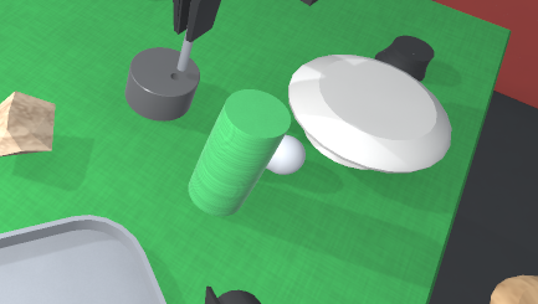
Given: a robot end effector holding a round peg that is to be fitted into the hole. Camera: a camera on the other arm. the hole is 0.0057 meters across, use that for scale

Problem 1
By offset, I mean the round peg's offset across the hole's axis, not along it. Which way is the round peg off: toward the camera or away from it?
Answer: Away from the camera, 3.3 mm.

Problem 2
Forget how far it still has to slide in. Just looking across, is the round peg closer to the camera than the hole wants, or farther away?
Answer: farther away

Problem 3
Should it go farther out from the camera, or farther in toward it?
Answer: Farther in toward the camera, 3.3 mm.

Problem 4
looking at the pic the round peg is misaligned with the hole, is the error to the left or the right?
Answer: to the right

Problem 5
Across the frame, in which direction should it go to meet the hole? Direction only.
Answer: left
